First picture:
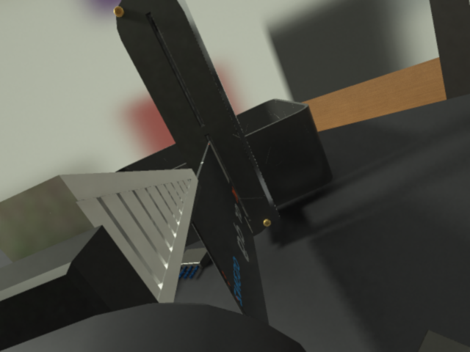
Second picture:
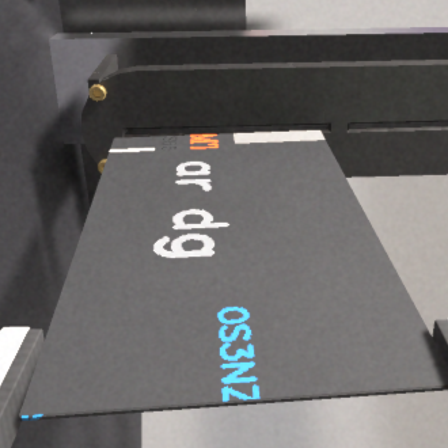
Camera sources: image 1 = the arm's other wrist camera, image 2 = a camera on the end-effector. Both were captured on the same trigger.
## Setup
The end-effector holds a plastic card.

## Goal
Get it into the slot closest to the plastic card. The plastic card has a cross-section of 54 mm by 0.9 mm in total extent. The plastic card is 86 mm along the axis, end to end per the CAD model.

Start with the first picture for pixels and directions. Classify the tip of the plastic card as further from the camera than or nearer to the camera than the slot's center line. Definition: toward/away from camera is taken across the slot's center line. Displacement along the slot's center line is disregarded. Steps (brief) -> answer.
The first picture: tip at (231, 185), slot at (228, 180)
The second picture: tip at (218, 135), slot at (227, 130)
Let g be the gap along the axis, d the offset away from the first picture's camera, and s the offset to the right in the first picture
s ≈ 1.2 mm
In the first picture it looks 3.0 mm out along the axis: 0.35 g + 0.94 d - 0.01 s = 3.0
In the second picture it looks 1.2 mm out along the axis: 0.36 g - 0.41 d + 0.84 s = 1.2
Solving: g = 2.9 mm, d = 2.1 mm
=> further
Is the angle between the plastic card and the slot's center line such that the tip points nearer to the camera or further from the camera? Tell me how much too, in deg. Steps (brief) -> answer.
If it were straight, the plastic card would be seen about 21° from end-on
It's seen about 19° from end-on
Its rear end leans 21 - 19 = 2° nearer to the camera, so its tip points further from the camera
=> further, 2°
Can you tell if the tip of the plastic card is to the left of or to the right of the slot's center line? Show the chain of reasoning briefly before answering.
Tip at (231, 185), slot at (228, 180)
Gap along the axis ≈ 2.9 mm
Pushed straight in, it lands at (231, 183)
Its miss has a component of 2.2 px to the right
Scale that way ≈ 1.81 px/mm
Offset = 2.2 / 1.81 = 1.2 mm
=> right
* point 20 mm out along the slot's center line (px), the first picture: (228, 194)
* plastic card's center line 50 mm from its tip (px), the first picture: (233, 230)
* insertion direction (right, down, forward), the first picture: [-0.03, -0.33, 0.94]
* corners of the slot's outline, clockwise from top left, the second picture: (127, 130), (325, 125), (325, 130), (128, 135)
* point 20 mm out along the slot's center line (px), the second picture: (229, 160)
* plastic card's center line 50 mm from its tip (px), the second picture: (228, 240)
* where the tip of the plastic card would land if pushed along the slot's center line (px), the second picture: (218, 131)
